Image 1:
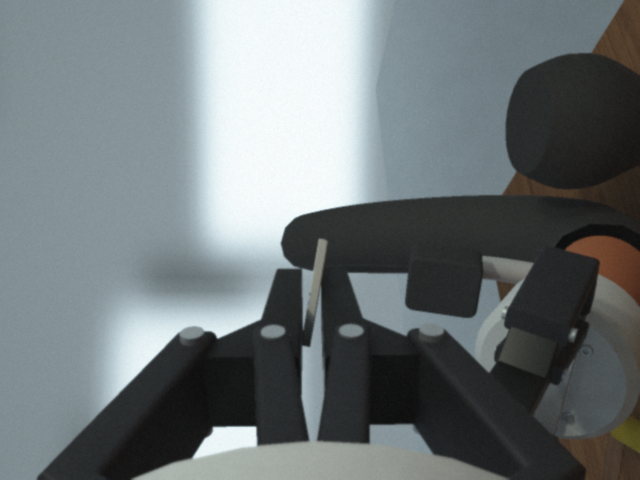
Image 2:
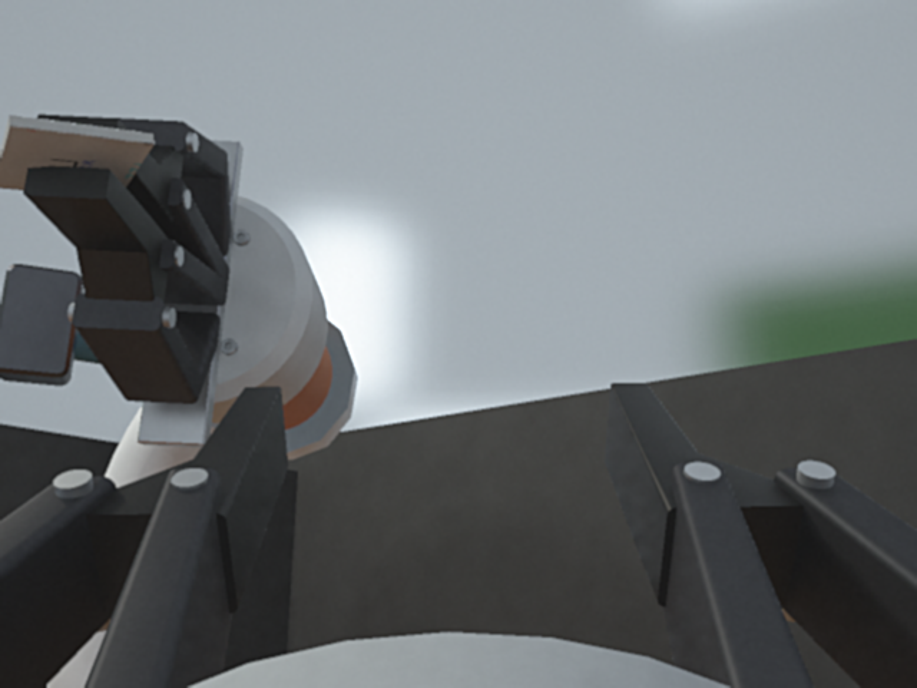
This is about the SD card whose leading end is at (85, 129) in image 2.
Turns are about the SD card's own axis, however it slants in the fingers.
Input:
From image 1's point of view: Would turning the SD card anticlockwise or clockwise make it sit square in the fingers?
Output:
anticlockwise
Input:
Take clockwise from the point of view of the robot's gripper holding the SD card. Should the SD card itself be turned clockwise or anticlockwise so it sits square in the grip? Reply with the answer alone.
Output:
anticlockwise
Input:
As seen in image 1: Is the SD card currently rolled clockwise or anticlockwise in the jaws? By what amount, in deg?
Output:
clockwise, 10.3°
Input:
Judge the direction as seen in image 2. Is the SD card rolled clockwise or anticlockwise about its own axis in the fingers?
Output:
anticlockwise
